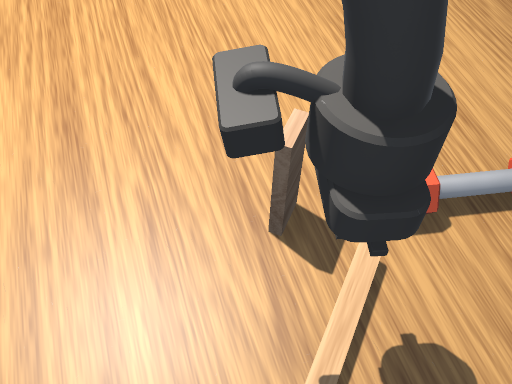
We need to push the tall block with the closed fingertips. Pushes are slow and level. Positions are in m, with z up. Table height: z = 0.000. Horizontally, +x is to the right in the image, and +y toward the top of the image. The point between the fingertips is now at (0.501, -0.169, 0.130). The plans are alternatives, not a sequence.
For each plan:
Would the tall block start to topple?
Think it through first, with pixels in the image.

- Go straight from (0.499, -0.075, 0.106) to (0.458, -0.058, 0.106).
Center of mass: (287, 176)
Path: (326, 158) to (278, 143)
The push is 0.106 m up, and the edge of the base is 0.007 m past the center of mass.
Tipping takes table friction over about 0.1, and most tables have more.
Answer: Yes.

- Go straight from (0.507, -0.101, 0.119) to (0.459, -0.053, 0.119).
Center of mass: (287, 176)
Path: (340, 171) to (280, 128)
The push is 0.119 m up, and the edge of the base is 0.008 m past the center of mass.
Tipping takes table friction over about 0.1, and most tables have more.
Answer: Yes.
